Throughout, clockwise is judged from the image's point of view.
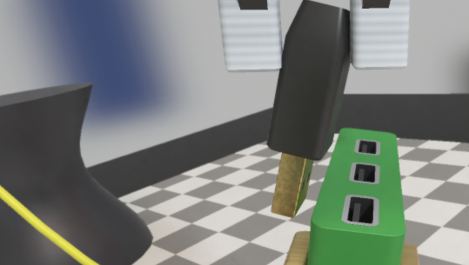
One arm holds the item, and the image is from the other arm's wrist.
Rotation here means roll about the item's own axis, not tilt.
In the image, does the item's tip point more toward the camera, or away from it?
away
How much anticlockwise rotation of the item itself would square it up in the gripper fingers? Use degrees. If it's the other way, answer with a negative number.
10
